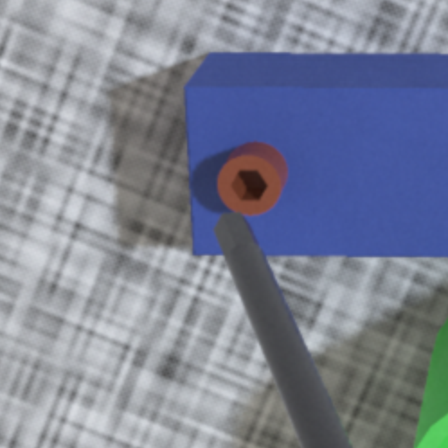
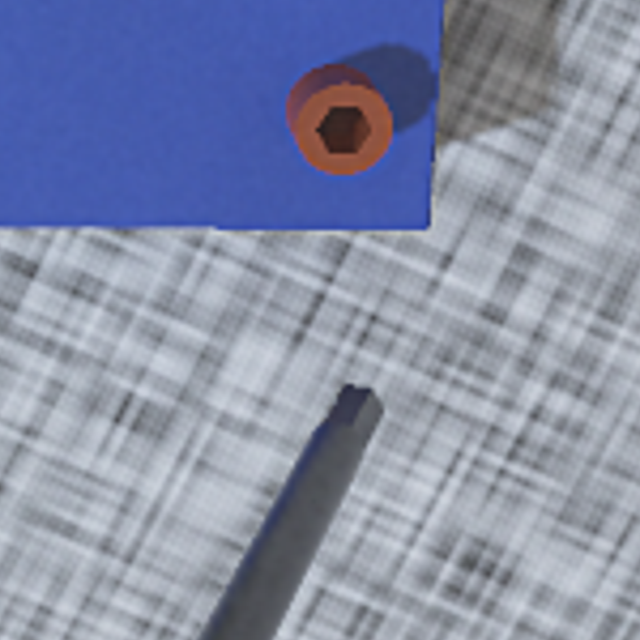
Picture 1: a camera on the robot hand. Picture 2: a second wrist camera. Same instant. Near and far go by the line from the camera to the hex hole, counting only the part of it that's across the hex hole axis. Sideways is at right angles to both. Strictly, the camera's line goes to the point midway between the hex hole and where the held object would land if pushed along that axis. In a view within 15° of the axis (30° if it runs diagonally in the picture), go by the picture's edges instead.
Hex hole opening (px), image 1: [249, 185]
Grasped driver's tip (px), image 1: [231, 226]
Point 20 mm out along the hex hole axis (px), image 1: [223, 234]
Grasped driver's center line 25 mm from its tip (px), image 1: [270, 315]
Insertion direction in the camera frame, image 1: [0.03, -0.27, 0.96]
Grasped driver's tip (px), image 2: [357, 407]
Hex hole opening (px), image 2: [344, 129]
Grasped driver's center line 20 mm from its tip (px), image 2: [312, 493]
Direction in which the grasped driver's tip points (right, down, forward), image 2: [0.37, -0.19, 0.91]
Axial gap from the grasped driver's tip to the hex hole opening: 42.6 mm
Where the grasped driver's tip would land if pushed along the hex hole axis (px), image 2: [279, 224]
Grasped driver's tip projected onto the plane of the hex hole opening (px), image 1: [286, 122]

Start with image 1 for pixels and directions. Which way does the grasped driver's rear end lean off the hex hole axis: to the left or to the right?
Right

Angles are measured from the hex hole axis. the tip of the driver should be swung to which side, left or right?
right

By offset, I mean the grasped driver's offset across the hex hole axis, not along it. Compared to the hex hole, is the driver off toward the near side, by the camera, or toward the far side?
Toward the near side, 11.3 mm.

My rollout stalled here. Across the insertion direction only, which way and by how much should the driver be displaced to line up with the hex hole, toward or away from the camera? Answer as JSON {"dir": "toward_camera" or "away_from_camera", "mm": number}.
{"dir": "away_from_camera", "mm": 11.3}

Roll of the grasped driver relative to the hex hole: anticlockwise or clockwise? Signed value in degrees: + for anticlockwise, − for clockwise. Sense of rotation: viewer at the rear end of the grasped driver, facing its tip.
0

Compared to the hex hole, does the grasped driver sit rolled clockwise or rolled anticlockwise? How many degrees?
0°

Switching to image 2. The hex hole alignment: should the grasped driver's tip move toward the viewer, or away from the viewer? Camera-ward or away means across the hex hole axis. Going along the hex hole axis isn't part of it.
Toward

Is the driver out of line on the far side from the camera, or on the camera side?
On the far side from the camera, 6.1 mm.

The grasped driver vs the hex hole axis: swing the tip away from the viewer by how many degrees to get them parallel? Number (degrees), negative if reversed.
-13

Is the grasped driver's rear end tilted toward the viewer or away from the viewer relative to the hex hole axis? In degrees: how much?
13° toward
